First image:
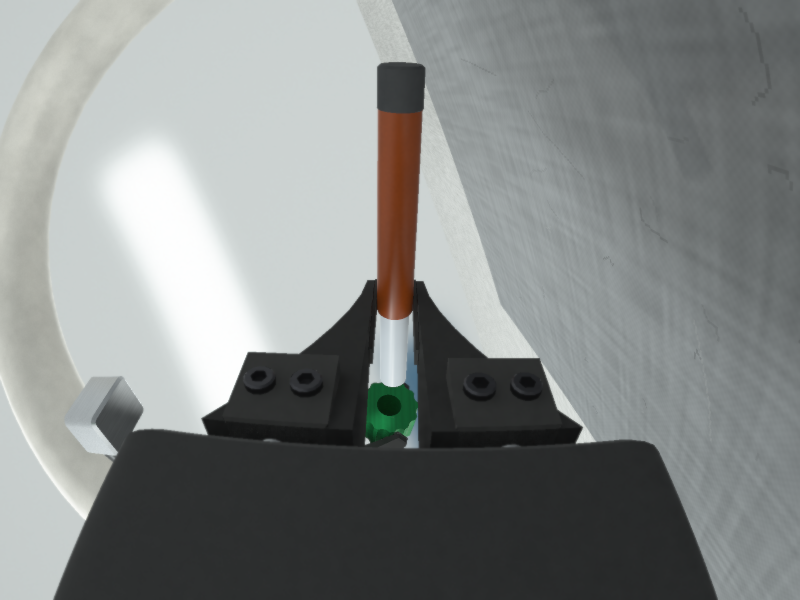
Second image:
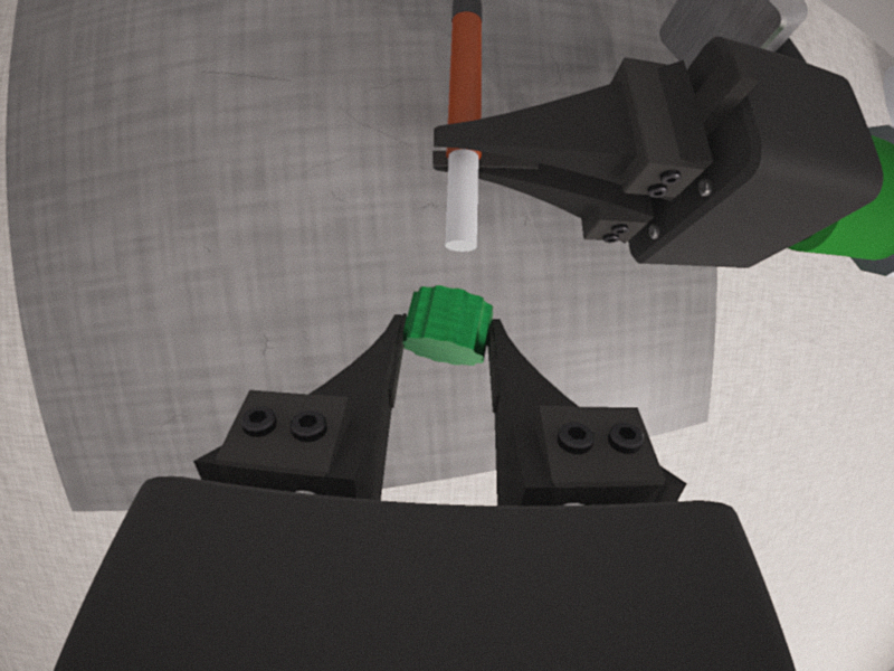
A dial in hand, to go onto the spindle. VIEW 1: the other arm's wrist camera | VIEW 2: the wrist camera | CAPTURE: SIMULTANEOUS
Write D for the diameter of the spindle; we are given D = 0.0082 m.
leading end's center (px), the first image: (389, 405)
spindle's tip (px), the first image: (392, 377)
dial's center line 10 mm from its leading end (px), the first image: (385, 418)
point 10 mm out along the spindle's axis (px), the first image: (392, 397)
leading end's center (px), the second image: (453, 303)
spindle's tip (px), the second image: (460, 246)
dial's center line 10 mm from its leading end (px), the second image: (444, 340)
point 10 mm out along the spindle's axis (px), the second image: (459, 282)
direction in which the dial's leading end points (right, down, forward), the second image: [0.21, -0.93, 0.30]
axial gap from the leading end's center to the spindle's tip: 15.8 mm
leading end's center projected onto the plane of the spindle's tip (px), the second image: (455, 244)
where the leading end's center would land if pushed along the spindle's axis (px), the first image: (389, 373)

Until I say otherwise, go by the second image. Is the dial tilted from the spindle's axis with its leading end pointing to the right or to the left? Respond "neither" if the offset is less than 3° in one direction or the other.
right

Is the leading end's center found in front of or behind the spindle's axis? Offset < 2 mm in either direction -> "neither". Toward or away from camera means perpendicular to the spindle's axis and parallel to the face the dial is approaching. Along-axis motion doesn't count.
neither

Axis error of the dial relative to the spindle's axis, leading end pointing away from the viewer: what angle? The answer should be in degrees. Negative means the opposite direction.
7

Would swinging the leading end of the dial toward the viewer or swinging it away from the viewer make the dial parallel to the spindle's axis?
toward
